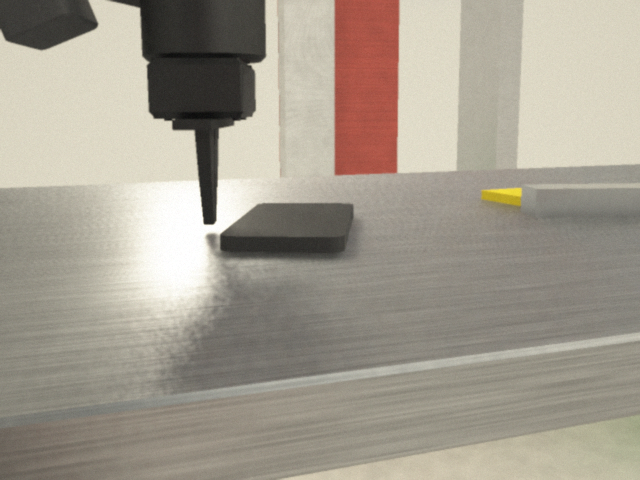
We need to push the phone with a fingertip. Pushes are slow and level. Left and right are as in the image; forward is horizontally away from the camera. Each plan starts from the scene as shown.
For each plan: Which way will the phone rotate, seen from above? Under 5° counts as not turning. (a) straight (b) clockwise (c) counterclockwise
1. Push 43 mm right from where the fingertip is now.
a
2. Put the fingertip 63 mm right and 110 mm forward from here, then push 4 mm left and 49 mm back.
a
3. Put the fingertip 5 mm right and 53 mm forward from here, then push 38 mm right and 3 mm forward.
b
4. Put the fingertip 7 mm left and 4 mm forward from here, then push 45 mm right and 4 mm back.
a
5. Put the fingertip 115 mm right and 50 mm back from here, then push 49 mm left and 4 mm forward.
b
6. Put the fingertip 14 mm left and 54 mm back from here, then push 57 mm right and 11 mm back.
c
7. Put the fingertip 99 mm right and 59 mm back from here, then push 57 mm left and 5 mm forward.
b
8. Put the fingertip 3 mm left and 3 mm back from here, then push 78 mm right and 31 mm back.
c
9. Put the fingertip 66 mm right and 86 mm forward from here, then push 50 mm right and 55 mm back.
b
